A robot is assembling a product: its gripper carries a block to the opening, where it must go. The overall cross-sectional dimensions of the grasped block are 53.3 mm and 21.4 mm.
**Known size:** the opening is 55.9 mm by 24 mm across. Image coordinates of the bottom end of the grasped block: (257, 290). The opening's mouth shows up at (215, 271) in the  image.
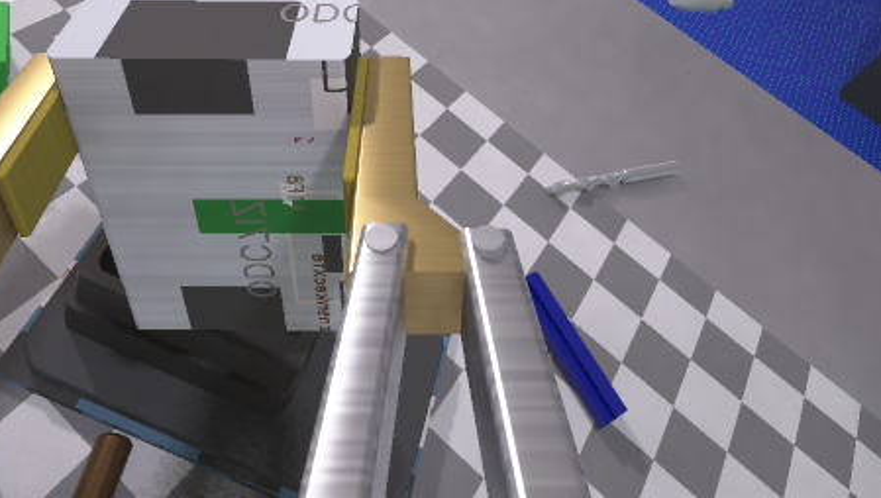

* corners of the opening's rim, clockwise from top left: (144, 193), (327, 276), (293, 356), (92, 266)
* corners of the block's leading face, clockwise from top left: (160, 254), (370, 254), (364, 330), (132, 329)
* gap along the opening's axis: 18 mm
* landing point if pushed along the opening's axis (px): (244, 321)
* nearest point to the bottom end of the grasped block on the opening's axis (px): (227, 238)

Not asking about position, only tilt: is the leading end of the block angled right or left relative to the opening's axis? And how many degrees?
right, 21°

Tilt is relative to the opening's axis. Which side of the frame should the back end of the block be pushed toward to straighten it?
Right

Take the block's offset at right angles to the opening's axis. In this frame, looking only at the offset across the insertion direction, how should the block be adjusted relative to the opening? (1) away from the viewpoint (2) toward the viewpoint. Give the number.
1

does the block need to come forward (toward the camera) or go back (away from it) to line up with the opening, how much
back, 10 mm

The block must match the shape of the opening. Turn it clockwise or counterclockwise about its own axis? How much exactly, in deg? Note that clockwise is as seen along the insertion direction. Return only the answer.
clockwise, 14°

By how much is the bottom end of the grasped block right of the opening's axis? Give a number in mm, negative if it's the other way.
12

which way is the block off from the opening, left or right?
right

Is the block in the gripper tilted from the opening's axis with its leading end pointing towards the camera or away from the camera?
towards

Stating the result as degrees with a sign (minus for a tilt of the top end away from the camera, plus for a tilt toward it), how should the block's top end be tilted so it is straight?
+7°

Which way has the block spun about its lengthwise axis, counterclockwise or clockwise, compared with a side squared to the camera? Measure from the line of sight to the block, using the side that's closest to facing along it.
clockwise
